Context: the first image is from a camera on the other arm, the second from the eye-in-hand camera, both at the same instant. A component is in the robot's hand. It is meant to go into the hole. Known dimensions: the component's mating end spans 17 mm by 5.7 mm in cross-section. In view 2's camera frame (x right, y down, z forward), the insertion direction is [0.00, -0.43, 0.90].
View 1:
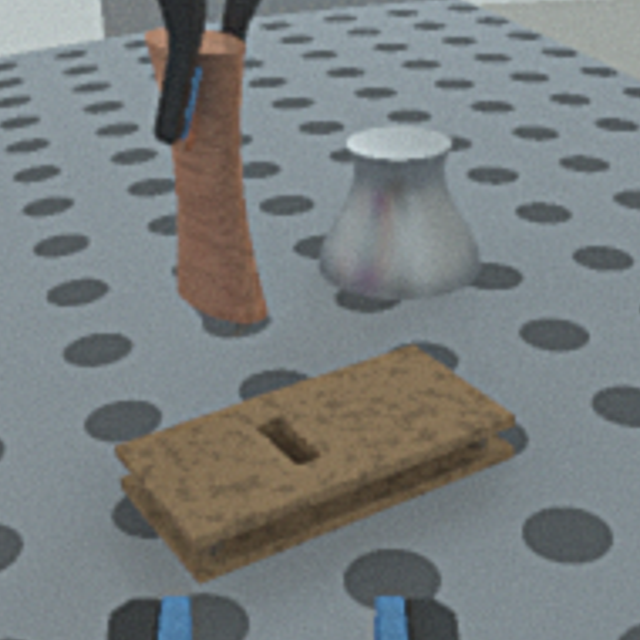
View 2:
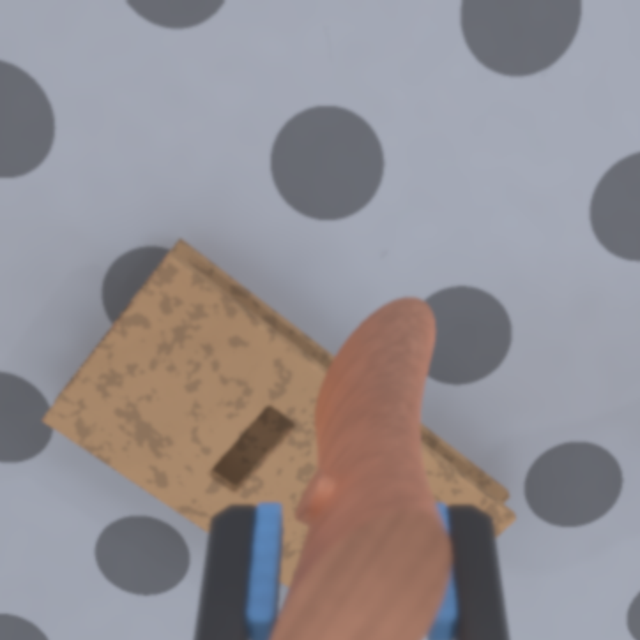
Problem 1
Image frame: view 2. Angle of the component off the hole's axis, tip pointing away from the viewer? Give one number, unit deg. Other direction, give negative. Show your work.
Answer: If it were straight, the component would be seen about 22° from end-on
It's seen about 22° from end-on
Its rear end leans 22 - 22 = 0°
Final answer: 0

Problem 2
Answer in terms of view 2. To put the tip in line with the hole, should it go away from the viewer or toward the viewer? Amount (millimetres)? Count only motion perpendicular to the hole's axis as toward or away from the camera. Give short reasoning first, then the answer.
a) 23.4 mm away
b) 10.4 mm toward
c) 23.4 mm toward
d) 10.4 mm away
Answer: View 2: tip at [375, 356], hole at [251, 450]
View 1: tip at [224, 331], hole at [288, 440]
Let g be the gap along the axis, d the offset away from view 2's camera, and s the offset to the right in view 2
s ≈ 18.1 mm
In view 2 it looks -17.3 mm out along the axis: 0.46 g + 0.88 d - 0.1 s = -17.3
In view 1 it looks 24.3 mm out along the axis: 0.84 g - 0.26 d + 0.49 s = 24.3
Solving: g = 11.1 mm, d = -23.4 mm
Final answer: a

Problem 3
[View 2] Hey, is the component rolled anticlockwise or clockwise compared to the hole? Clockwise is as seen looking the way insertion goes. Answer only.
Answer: anticlockwise

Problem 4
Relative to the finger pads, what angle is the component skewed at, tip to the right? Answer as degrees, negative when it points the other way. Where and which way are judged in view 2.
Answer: 3

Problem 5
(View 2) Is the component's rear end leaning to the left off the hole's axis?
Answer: yes

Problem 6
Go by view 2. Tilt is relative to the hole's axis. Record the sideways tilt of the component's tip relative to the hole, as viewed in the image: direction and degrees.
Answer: Right, 3°

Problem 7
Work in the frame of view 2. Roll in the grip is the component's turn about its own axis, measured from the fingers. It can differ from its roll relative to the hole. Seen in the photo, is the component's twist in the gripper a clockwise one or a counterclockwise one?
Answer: It's a clockwise twist.

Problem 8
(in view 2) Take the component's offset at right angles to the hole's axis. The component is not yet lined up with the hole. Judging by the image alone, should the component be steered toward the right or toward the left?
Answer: Toward the left

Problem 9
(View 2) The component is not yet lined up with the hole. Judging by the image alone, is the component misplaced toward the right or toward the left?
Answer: Toward the right

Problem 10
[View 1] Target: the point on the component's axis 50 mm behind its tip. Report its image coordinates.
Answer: [201, 112]

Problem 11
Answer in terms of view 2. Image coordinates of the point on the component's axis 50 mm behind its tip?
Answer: [360, 536]

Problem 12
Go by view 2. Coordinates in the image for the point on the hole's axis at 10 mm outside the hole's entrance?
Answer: [245, 479]

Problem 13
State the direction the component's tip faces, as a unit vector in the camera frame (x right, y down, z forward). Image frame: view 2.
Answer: [0.05, -0.43, 0.90]

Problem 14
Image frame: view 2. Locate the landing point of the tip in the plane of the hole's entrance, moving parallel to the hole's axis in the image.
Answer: [373, 330]

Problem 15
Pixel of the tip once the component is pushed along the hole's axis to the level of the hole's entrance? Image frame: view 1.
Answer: [228, 376]

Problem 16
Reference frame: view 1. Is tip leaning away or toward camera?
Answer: away

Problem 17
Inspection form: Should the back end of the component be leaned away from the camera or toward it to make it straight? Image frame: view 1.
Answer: The back end should be leaned 3° away from the camera.
